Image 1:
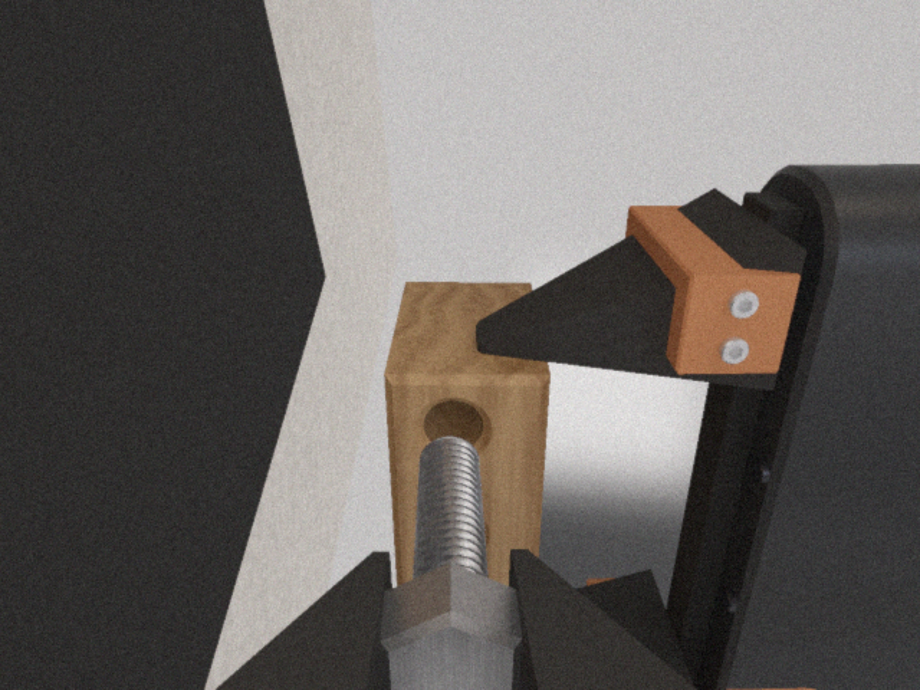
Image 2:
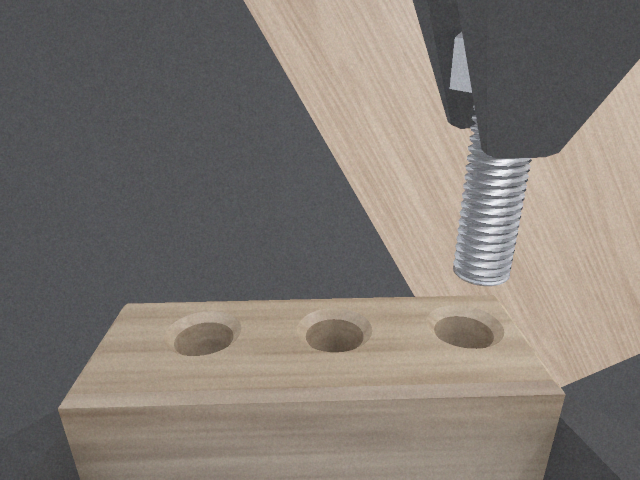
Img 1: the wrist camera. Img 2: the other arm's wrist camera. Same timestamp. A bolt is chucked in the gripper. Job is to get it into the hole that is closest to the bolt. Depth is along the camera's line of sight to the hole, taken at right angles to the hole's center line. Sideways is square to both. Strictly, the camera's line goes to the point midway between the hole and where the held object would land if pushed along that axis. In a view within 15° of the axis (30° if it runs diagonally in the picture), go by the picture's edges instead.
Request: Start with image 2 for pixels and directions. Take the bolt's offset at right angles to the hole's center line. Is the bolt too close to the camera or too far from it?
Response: Too far

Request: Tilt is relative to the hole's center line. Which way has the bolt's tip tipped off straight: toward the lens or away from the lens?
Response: Away from the lens, by 2°.

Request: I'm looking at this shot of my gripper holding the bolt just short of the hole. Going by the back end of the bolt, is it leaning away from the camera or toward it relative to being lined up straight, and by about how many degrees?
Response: Toward the camera, 2°

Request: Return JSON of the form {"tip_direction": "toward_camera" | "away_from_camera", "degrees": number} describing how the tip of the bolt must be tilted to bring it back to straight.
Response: {"tip_direction": "toward_camera", "degrees": 2}

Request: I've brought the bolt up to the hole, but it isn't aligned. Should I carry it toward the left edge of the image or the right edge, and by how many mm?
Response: The left edge, 1 mm

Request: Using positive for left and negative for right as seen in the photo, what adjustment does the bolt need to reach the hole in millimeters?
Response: +1 mm

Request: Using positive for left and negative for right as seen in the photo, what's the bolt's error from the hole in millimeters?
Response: -1 mm
